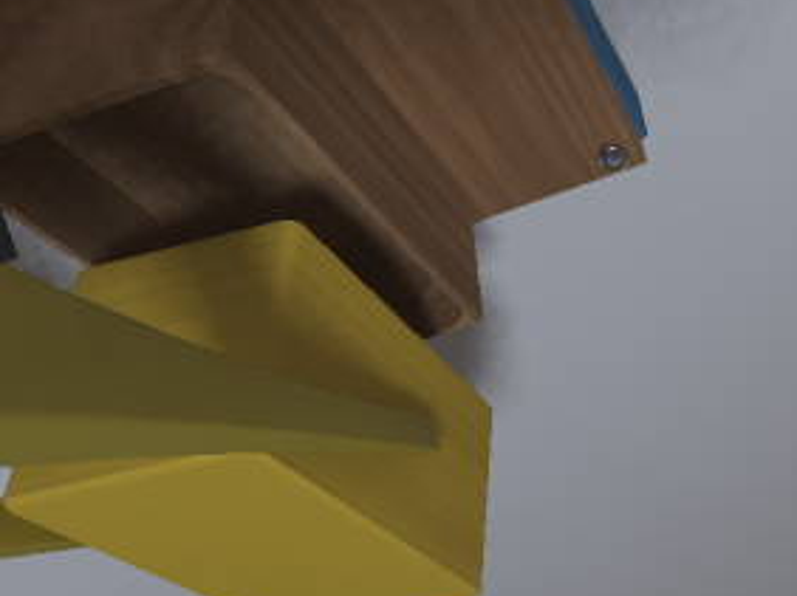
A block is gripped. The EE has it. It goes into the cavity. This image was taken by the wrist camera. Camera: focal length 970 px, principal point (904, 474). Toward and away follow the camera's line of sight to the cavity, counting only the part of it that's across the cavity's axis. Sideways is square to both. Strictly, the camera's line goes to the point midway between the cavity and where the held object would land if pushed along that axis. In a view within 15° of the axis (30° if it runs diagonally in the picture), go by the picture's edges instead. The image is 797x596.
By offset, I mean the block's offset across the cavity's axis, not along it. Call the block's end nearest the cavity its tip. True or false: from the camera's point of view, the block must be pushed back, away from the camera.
False
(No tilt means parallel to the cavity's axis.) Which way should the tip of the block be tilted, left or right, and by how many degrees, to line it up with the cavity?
Left, 7 degrees
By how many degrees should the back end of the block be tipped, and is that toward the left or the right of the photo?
7°, toward the right.
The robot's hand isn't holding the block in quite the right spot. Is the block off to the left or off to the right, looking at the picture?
It's off to the right.
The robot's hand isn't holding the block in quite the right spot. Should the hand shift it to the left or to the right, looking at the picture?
It should shift it to the left.
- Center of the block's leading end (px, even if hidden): (313, 347)
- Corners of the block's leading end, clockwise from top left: (83, 270), (295, 218), (490, 406), (327, 443)
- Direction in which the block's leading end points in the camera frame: [-0.15, -0.86, 0.48]
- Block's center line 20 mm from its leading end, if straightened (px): (314, 444)
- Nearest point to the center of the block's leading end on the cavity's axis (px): (251, 297)
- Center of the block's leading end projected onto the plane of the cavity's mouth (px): (313, 305)
